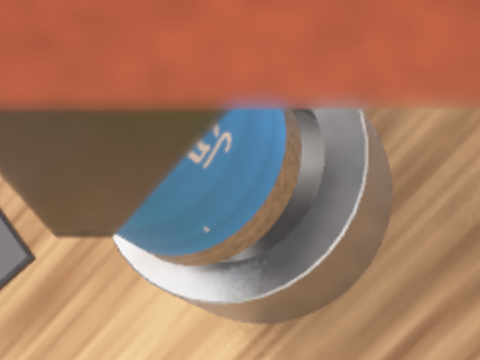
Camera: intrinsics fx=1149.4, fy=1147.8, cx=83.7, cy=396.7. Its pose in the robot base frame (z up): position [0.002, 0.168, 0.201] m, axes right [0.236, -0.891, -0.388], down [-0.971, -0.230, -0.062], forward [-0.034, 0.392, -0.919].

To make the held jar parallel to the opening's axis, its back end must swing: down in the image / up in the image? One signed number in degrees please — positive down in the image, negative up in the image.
6
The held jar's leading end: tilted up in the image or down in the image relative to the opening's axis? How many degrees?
6 degrees down
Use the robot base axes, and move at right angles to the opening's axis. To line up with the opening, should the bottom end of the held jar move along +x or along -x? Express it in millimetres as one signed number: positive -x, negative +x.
-3.5
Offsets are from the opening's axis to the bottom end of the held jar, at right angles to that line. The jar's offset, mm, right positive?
0.7 mm
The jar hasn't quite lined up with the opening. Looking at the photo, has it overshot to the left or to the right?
It has overshot to the right.
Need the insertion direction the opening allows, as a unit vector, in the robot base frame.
[0.00, 0.00, -1.00]
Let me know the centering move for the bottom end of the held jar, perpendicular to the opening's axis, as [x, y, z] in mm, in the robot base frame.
[3.5, 1.6, 0.0]
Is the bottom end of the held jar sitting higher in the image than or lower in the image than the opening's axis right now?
lower
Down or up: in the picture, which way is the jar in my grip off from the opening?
down
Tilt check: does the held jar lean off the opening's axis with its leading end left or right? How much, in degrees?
9 degrees right
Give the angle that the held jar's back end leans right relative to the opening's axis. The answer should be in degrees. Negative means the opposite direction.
-9
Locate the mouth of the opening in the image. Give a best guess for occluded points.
(225, 165)
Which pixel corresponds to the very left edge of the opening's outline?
(133, 175)
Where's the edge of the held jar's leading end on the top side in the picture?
(214, 90)
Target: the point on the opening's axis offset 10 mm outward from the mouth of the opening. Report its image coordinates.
(207, 148)
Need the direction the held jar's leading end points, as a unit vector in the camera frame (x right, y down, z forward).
[0.53, 0.17, 0.83]
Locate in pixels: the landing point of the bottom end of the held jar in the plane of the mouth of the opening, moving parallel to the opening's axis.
(230, 188)
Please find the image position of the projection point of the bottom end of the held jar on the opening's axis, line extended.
(206, 148)
